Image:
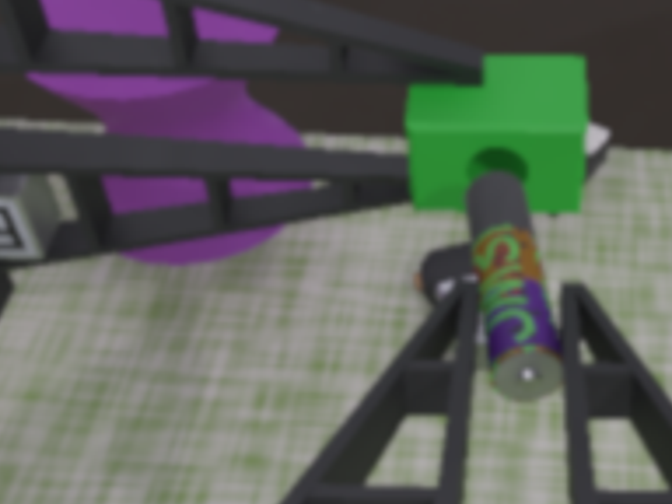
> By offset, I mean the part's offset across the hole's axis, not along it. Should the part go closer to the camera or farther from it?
Farther
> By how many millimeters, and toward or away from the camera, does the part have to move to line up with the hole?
1.4 mm away from the camera.
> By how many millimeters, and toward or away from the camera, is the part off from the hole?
1.4 mm toward the camera.
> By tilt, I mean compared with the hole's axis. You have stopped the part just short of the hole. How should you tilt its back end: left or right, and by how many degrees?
Left, 7°
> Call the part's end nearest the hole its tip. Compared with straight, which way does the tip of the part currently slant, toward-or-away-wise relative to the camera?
Away from the camera
